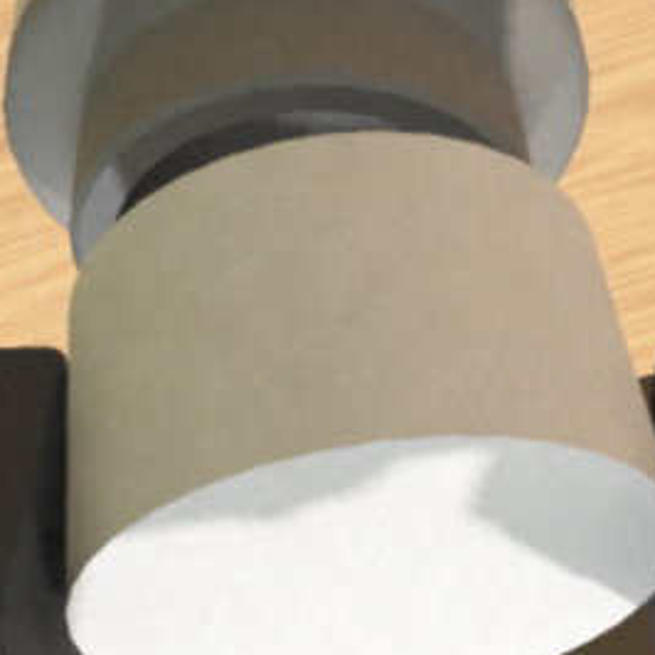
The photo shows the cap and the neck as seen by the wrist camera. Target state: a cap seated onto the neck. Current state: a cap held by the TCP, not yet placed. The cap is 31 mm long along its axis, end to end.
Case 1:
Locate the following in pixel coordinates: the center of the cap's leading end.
[336, 308]
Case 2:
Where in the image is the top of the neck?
[307, 249]
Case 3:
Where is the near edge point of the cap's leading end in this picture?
[327, 132]
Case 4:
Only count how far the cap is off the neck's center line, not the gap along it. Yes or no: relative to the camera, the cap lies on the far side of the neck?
Yes
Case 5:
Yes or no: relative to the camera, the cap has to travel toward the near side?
Yes
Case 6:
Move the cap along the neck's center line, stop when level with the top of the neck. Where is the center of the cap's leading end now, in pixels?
[332, 251]
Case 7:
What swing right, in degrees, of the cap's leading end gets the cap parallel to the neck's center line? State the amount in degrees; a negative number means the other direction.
4
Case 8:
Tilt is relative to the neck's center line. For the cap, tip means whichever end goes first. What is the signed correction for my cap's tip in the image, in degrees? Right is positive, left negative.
4°
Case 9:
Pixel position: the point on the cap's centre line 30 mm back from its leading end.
[378, 581]
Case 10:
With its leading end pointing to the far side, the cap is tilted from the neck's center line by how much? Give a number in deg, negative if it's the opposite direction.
-2
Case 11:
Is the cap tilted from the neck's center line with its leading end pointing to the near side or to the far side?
Near side
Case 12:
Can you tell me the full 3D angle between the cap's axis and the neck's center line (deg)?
4°
